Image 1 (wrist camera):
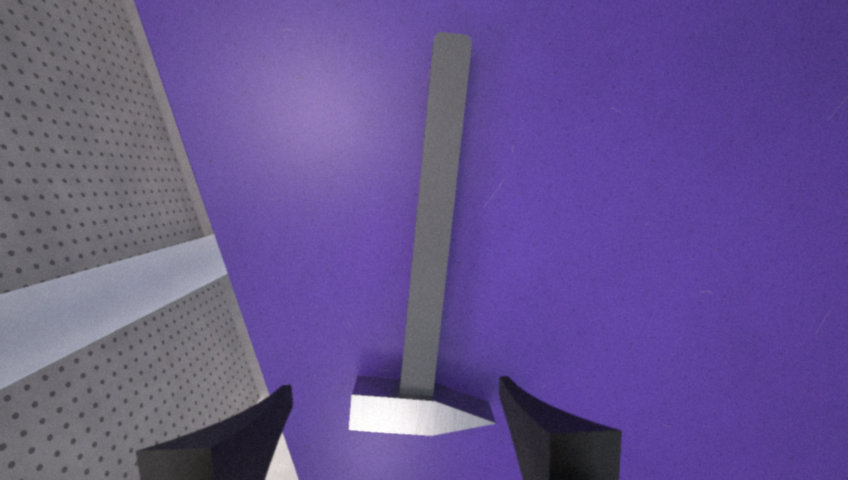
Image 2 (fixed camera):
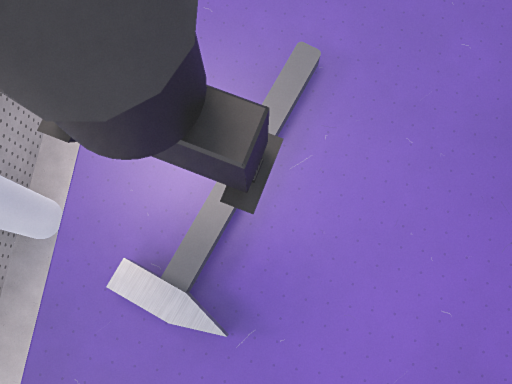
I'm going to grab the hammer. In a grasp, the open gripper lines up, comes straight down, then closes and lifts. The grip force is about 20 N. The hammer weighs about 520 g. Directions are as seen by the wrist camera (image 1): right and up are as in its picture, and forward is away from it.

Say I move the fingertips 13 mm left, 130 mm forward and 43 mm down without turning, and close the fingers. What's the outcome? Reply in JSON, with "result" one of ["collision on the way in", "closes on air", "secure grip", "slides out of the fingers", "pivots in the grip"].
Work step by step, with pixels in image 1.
Open fingertips: (335, 382) and (447, 378)
Their height above the table: 14 mm
Way in: clear.
The fingers overlap it by 12 mm from their tips.
Width at the pads: 58 mm
Once gripped, the pads press on it about 5° from head-on.
Weight: about 520 g
Center of mass: (412, 383), 14 mm horizontally from the middle of where it's gripped
The pads can hold that.
Answer: {"result": "secure grip"}
